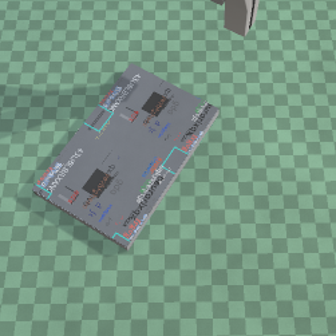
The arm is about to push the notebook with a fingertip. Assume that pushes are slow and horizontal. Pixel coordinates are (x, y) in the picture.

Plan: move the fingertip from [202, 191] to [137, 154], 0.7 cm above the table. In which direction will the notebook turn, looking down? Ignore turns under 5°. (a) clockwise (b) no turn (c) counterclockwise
b
